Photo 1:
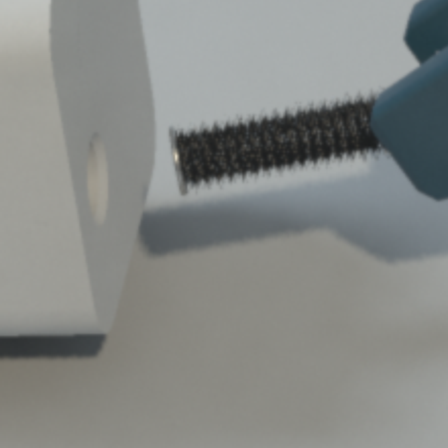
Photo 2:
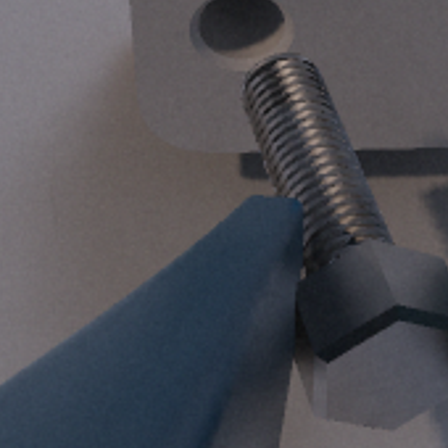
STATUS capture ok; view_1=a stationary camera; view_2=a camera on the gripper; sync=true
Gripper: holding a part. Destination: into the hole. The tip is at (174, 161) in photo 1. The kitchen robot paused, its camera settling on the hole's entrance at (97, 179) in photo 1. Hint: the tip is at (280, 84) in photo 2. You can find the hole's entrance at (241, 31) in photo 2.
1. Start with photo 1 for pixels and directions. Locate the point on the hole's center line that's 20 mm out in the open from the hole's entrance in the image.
(284, 173)
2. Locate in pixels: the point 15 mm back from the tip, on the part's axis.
(313, 135)
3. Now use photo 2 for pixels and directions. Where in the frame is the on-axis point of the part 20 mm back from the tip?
(336, 226)
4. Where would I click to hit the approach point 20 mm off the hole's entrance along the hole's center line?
(244, 173)
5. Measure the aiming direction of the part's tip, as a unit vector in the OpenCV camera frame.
[-0.30, -0.60, 0.75]
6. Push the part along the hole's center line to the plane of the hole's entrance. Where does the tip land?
(277, 32)
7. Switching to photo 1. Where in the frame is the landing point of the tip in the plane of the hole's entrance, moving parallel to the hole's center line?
(103, 163)
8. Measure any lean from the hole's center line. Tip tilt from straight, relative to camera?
8.8° toward the camera.
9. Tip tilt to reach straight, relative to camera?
8.8° away from the camera.
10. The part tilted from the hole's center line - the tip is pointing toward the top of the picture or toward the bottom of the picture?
down
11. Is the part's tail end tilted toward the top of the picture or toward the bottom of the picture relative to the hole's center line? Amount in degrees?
8.6° up
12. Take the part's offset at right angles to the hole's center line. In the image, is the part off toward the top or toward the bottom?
Top
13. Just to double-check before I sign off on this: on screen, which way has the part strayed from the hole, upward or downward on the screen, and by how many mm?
Upward, 1.7 mm
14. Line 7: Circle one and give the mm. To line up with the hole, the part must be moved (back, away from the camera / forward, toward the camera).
Forward, toward the camera, 3.1 mm
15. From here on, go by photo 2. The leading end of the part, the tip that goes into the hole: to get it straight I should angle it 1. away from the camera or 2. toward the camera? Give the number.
2
